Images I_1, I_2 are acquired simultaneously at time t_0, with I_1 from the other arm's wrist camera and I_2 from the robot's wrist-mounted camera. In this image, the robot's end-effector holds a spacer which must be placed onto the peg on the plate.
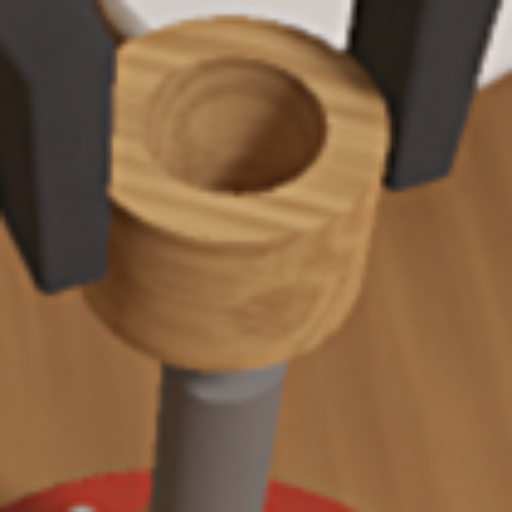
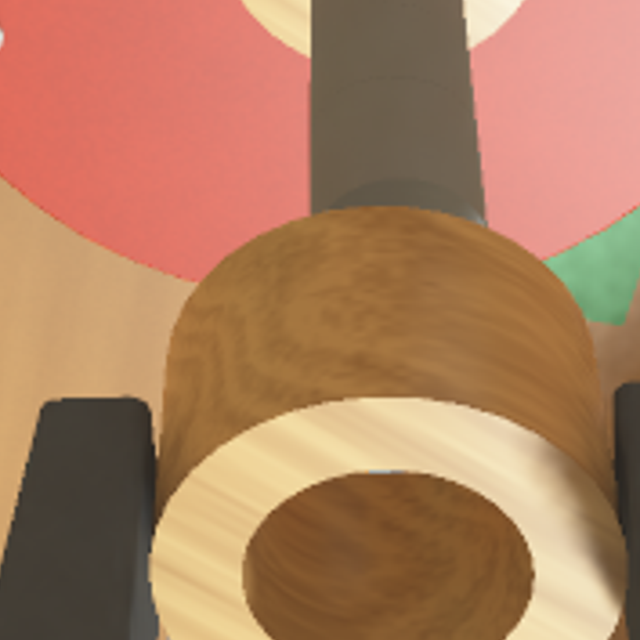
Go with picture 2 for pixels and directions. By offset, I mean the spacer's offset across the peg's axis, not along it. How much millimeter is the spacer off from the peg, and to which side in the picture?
1.7 mm to the left

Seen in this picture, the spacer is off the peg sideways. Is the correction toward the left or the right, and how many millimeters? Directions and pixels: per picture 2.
Toward the right, 1.7 mm

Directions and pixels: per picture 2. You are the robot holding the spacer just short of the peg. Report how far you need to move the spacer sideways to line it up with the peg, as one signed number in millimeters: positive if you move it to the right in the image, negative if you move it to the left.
+1.7 mm
